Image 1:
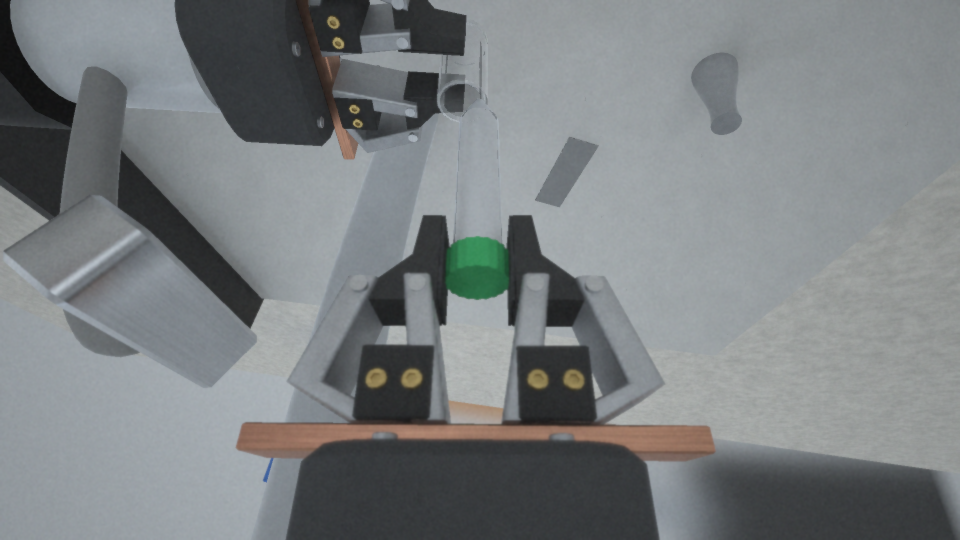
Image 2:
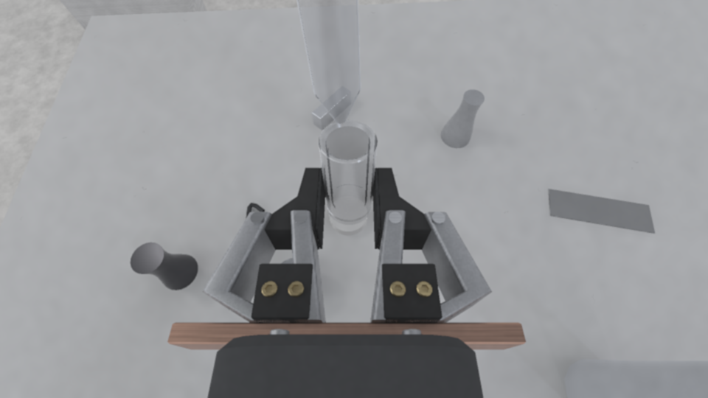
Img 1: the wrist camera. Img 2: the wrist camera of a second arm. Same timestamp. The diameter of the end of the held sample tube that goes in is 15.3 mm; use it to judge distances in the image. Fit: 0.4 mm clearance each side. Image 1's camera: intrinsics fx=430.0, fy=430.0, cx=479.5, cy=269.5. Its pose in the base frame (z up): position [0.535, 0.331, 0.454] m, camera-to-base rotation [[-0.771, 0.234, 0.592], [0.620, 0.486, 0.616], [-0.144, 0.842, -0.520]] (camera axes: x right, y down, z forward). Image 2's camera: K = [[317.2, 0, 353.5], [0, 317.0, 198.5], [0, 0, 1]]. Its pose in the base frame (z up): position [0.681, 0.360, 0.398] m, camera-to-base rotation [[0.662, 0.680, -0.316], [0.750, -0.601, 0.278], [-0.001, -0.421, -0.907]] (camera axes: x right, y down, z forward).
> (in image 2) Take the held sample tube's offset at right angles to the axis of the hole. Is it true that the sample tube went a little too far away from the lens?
Yes

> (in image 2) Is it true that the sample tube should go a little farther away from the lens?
No

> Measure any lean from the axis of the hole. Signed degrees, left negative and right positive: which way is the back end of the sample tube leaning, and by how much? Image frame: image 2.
-2.6°

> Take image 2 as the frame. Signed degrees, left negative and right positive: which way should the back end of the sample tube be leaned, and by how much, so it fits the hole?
+2.6°
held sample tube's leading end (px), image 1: (479, 102)
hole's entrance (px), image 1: (462, 102)
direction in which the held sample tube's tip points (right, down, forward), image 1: [0.01, -0.83, 0.56]
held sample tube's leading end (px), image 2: (340, 119)
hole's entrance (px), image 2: (347, 140)
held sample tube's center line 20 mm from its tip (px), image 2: (335, 70)
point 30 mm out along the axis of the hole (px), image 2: (346, 63)
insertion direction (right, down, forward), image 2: [0.00, 0.54, 0.84]
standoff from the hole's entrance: 3 mm
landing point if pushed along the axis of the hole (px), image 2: (340, 126)
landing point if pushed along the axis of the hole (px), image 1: (479, 97)

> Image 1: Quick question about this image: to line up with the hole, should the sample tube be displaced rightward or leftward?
It should be displaced leftward.

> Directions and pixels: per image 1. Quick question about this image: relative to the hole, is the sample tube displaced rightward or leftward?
It's displaced rightward.

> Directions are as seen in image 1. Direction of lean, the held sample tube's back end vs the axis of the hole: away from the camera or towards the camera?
towards

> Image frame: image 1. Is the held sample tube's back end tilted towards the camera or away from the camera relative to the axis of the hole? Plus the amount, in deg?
2.6° towards
